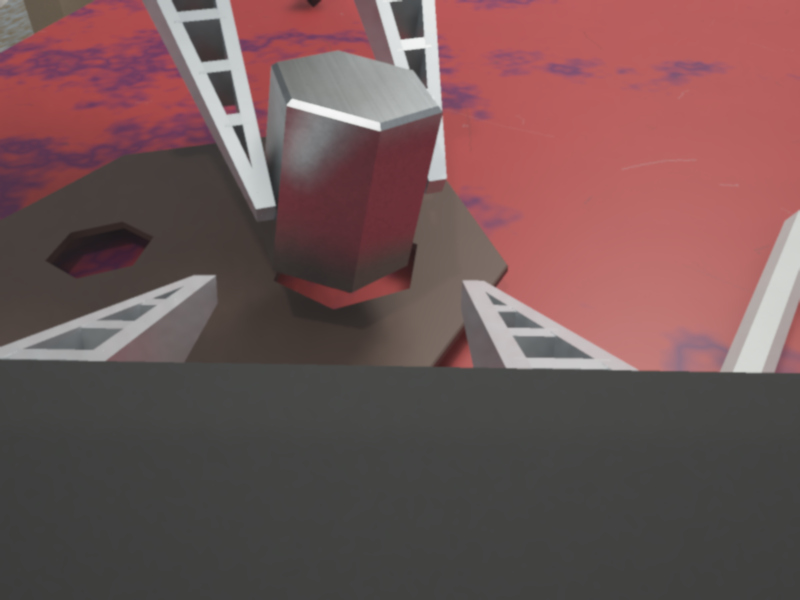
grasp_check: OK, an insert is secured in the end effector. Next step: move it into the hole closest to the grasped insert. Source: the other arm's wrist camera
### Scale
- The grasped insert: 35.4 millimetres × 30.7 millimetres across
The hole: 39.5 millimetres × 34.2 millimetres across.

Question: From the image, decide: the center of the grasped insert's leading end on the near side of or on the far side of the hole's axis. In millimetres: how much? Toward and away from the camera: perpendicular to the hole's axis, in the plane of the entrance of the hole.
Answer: Near side, 14 mm
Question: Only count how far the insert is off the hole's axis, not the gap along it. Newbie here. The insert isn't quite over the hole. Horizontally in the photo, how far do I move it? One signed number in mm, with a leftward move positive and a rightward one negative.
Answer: -3 mm
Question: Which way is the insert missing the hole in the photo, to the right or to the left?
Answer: It's missing it to the left.
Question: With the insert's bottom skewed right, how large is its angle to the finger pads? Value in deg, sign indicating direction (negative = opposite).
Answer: -10
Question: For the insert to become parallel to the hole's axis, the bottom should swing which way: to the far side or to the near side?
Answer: Near side
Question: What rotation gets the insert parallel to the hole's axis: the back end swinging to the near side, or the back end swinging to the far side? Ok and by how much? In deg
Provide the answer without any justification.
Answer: Far side, 3 deg
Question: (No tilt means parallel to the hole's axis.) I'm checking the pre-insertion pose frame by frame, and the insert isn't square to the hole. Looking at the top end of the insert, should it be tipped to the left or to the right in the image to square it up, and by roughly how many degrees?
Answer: To the left, about 11°
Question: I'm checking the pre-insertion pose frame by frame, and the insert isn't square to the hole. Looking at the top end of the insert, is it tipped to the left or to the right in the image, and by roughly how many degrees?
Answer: To the right, about 11°
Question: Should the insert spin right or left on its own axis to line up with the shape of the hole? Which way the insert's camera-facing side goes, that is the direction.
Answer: Left
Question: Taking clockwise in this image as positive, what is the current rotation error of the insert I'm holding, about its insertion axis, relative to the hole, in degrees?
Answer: -24°
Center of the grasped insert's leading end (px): [332, 247]
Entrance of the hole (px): [347, 261]
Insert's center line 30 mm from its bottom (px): [350, 128]
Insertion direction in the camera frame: [0.01, 0.79, 0.61]
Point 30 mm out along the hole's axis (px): [340, 155]
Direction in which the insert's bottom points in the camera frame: [-0.18, 0.76, 0.62]
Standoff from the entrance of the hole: 14 mm
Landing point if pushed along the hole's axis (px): [336, 295]
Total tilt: 11 deg
